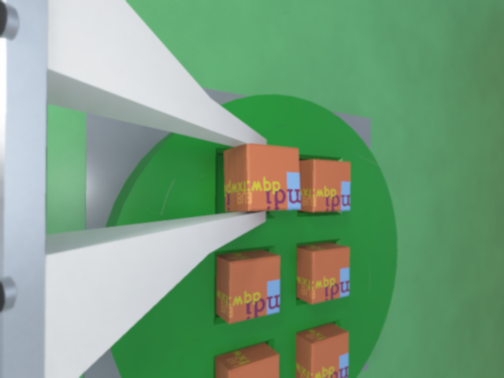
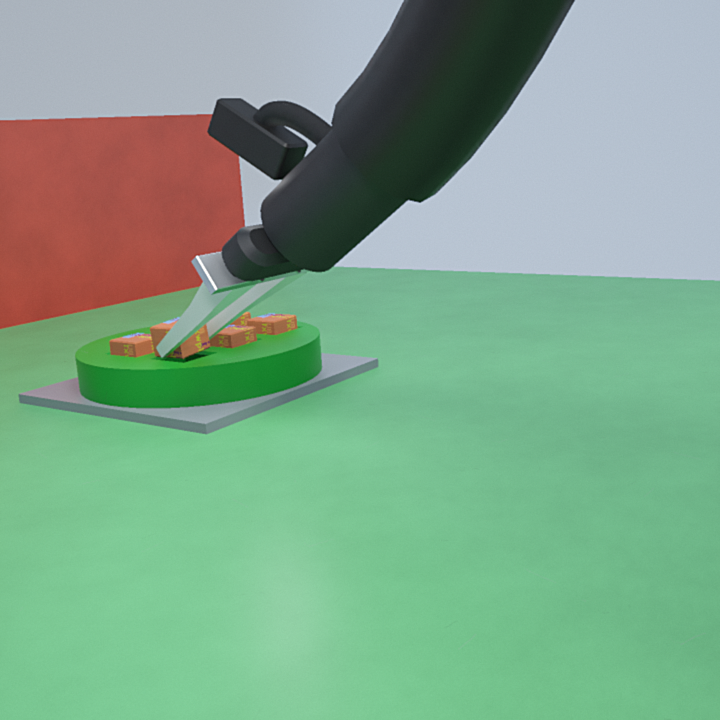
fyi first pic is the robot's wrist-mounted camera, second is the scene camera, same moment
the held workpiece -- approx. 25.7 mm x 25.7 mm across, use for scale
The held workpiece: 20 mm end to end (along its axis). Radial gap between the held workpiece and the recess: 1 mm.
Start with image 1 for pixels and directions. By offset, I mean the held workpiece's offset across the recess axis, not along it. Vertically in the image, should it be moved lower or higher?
Lower
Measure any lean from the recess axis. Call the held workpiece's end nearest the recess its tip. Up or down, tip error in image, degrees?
Down 4°
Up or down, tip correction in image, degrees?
Up 4°
